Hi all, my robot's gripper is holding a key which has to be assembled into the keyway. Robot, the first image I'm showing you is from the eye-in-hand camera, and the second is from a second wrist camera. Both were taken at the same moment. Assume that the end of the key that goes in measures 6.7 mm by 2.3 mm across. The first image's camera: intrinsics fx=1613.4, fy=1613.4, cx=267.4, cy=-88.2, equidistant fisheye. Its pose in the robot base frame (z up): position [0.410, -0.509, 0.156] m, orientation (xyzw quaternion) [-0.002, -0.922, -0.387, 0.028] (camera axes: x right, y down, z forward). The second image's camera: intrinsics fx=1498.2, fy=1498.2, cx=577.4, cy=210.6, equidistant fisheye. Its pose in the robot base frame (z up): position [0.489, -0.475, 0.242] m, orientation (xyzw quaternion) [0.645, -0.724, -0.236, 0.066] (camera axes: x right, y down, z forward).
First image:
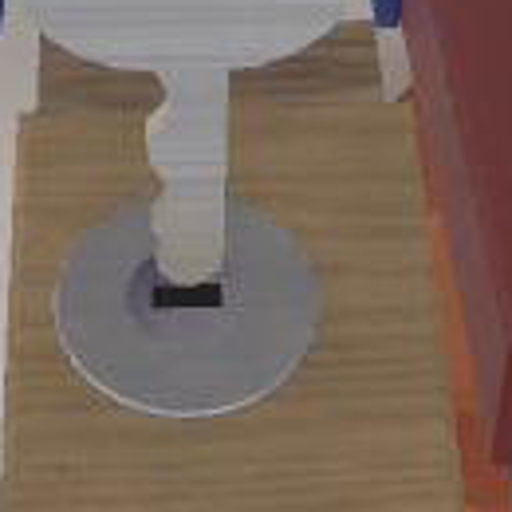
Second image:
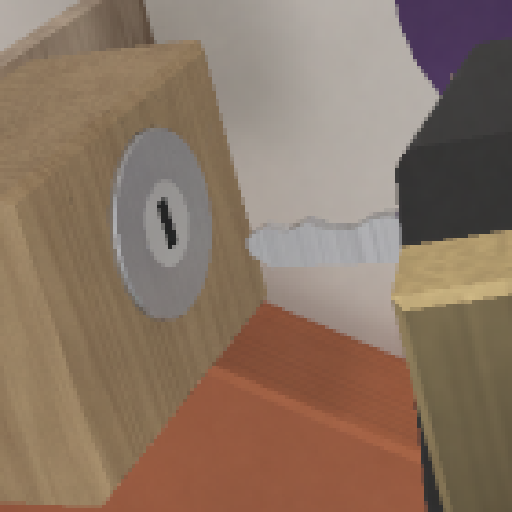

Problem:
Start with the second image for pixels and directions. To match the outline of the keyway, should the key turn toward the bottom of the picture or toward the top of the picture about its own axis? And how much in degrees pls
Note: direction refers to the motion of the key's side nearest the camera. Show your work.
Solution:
Across its tip, its midline runs from x=248, y=236 to x=252, y=249
Matched to the keyway, that would run from x=248, y=236 to x=252, y=249
So it's rolled about 0°
=> 0°
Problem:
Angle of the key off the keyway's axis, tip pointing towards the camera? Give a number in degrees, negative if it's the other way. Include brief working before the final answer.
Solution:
Tip at x=250, y=243
20 mm back along its center line: x=386, y=236
If it were straight, that would be at x=384, y=236
The difference has a component of 2.2 px further from the camera
At about 2.84 px/mm, that's 2.2 / 2.84 = 0.8 mm
Its tail end leans asin(0.8 / 20) = 2° that way, so its tip points nearer to the camera
=> +2
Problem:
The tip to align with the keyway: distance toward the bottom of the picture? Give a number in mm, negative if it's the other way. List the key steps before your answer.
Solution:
Tip at x=250, y=243, keyway at x=167, y=223
Gap along the axis ≈ 17.4 mm
Pushed straight in, it lands at x=142, y=248
Its miss has a component of 23.9 px toward the bottom of the picture
Scale that way ≈ 6.95 px/mm
Offset = 23.9 / 6.95 = 3.4 mm
=> -3.4
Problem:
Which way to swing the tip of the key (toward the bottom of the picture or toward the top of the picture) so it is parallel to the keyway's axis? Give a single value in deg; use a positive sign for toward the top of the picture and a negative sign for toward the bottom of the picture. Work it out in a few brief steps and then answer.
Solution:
Tip at x=250, y=243
20 mm back along its center line: x=386, y=236
If it were straight, that would be at x=384, y=236
The difference has a component of 0.4 px toward the bottom of the picture
At about 7.56 px/mm, that's 0.4 / 7.56 = 0.1 mm
Its tail end leans asin(0.1 / 20) = 0° that way
=> 0
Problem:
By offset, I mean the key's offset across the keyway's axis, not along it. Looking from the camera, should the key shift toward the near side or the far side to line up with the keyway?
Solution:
Far side
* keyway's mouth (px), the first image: x=186, y=296
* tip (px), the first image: x=186, y=274
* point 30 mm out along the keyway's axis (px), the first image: x=180, y=126
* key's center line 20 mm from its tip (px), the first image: x=185, y=144
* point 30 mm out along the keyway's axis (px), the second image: x=353, y=212
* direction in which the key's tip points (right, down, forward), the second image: [-0.97, 0.05, 0.22]
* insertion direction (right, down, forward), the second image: [-0.97, 0.05, 0.25]
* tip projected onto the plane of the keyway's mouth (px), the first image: x=189, y=362
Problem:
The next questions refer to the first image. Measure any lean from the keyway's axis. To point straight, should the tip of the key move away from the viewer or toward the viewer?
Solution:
away
